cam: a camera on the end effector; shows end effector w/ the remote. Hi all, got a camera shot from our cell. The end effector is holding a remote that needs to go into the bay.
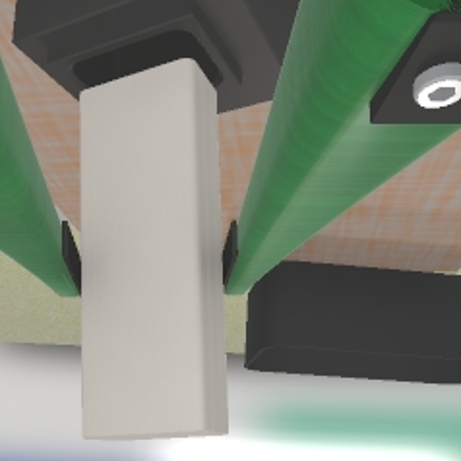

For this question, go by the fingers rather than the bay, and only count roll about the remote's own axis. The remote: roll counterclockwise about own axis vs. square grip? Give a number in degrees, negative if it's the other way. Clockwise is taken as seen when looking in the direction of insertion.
+27
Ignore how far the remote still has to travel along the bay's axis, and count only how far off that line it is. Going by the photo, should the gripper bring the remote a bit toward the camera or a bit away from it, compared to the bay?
A bit toward the camera, 2.1 mm.
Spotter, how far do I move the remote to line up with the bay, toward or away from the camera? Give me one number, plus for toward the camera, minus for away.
+2.1 mm
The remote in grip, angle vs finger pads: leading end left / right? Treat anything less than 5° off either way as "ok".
ok
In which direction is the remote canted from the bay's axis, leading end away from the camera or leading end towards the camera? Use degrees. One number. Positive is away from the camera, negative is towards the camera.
0
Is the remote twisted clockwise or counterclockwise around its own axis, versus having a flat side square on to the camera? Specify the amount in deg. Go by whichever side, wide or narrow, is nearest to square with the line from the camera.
28° counterclockwise
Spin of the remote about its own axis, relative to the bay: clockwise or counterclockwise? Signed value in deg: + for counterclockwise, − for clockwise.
-4
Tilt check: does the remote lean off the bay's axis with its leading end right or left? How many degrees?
5° left
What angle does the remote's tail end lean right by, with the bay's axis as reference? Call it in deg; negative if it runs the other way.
+5
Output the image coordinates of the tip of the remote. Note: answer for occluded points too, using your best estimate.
x=148, y=93
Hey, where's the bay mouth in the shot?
x=145, y=75
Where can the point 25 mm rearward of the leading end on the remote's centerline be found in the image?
x=150, y=179
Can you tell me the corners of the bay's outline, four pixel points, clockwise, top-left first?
x=64, y=69, x=186, y=28, x=225, y=82, x=112, y=113
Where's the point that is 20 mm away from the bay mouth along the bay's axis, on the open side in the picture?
x=140, y=144
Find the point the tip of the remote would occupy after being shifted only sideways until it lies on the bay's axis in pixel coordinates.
x=144, y=88
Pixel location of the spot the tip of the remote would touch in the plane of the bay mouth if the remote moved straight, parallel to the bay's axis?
x=149, y=81
